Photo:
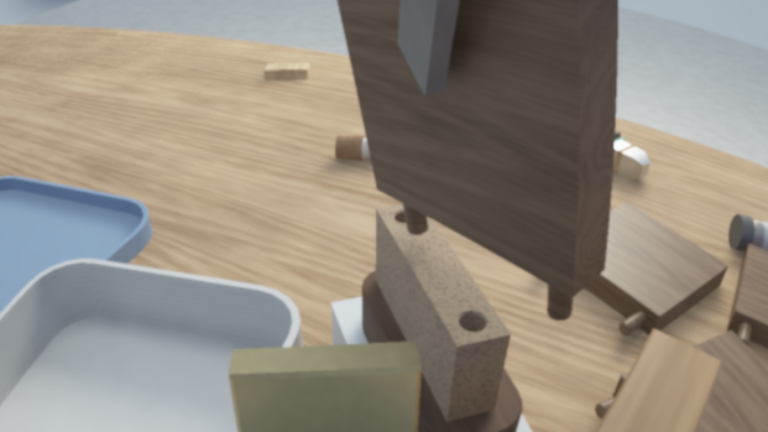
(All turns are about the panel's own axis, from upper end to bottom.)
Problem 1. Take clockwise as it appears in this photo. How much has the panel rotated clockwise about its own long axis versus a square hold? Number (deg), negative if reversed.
-22
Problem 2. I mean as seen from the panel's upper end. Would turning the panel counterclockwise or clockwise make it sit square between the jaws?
clockwise
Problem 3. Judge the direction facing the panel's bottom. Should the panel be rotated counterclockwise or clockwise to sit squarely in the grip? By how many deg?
counterclockwise, 22°
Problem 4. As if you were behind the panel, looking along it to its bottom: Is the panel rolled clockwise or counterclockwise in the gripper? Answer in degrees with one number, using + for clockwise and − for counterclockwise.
-22
